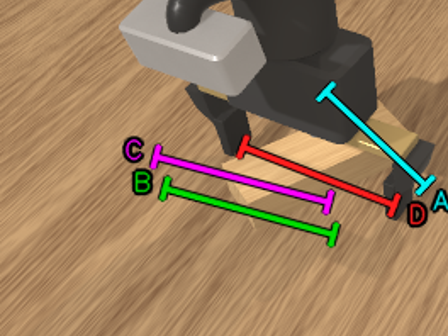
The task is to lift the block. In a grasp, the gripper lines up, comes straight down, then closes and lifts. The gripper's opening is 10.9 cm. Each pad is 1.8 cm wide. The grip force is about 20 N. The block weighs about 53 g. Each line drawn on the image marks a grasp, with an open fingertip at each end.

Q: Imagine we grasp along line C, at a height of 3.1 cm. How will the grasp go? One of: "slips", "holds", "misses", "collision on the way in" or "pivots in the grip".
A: misses
